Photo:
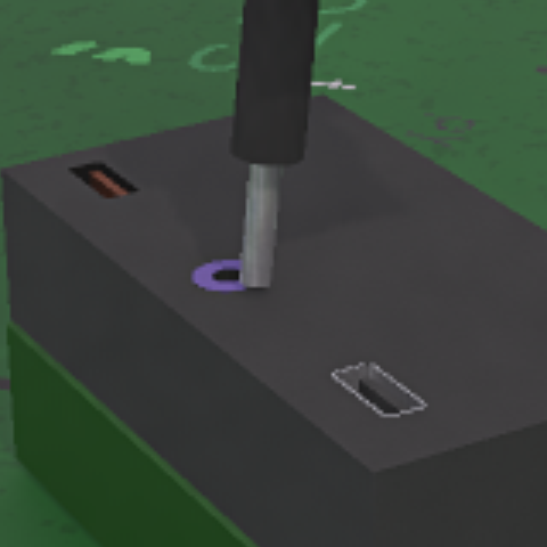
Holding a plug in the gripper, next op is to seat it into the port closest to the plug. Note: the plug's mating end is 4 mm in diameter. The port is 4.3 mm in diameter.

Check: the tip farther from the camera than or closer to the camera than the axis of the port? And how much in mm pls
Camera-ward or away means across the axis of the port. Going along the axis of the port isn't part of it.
5.9 mm closer
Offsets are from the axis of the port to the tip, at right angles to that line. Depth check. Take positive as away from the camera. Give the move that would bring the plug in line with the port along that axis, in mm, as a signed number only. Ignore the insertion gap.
+5.9
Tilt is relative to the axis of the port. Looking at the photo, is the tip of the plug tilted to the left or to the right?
To the left.
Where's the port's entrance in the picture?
[229, 275]
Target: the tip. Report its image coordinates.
[254, 285]
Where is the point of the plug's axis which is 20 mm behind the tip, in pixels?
[268, 138]
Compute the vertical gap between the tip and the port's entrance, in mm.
1.3
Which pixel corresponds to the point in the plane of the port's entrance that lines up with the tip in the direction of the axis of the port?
[255, 294]
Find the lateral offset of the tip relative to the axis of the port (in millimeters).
6.7
